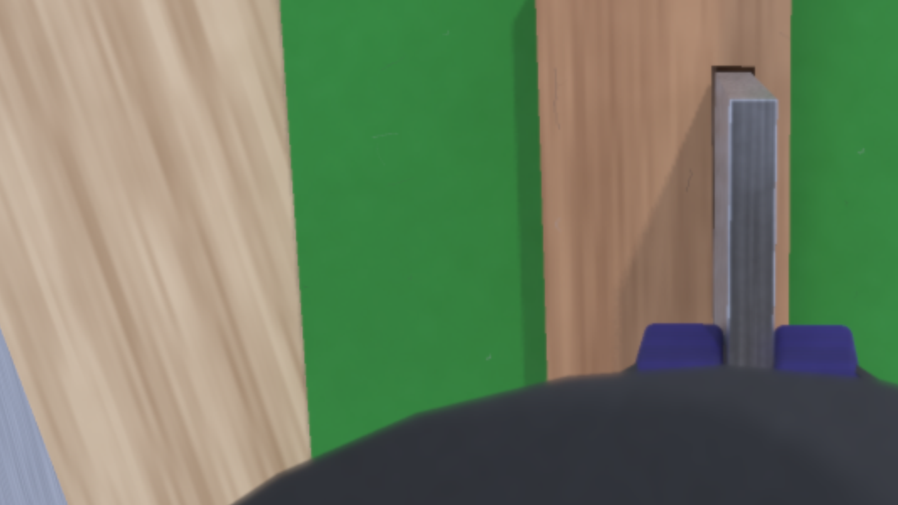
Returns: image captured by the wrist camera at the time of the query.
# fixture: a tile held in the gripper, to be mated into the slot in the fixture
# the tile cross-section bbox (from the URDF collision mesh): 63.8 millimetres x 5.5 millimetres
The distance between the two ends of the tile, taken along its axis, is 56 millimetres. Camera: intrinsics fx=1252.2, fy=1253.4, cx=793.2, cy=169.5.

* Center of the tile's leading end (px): (731, 270)
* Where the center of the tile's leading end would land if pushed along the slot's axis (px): (731, 261)
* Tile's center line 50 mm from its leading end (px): (747, 357)
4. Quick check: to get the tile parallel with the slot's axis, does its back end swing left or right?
Left
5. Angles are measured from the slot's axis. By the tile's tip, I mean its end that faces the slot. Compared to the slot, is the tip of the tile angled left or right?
Left.
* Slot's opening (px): (733, 262)
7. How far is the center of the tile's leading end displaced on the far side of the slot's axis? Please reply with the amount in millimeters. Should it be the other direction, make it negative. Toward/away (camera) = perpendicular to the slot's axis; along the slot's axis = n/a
-0.2
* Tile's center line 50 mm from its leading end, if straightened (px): (719, 380)
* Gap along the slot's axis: 5.6 mm
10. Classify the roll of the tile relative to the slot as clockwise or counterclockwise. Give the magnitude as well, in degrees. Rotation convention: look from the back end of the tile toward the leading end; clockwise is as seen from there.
Clockwise, 1 deg
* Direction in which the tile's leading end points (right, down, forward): [-0.09, -0.13, 0.99]
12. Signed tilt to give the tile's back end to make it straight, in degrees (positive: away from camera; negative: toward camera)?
+4°
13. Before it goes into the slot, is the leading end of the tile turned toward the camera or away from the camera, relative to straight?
away
